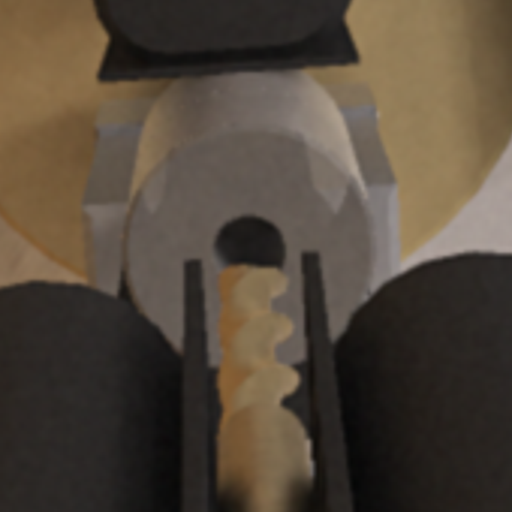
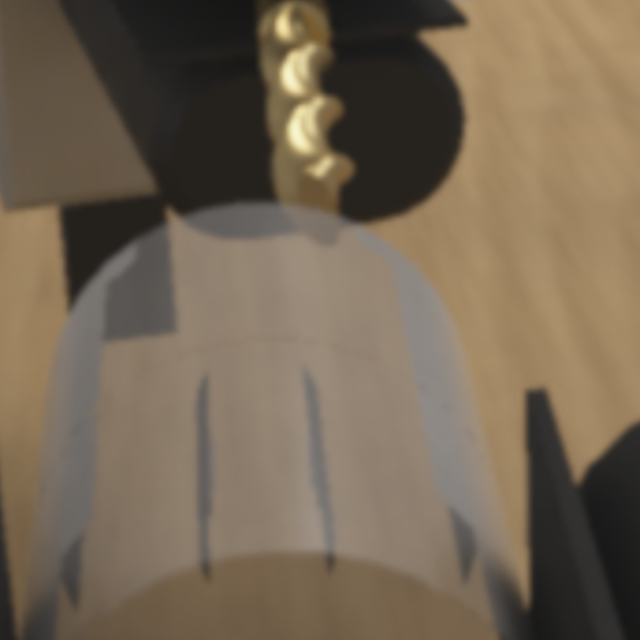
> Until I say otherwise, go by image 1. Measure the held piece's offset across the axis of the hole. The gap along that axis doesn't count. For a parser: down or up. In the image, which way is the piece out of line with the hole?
up
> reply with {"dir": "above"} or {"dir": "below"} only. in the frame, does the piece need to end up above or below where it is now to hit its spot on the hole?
{"dir": "below"}
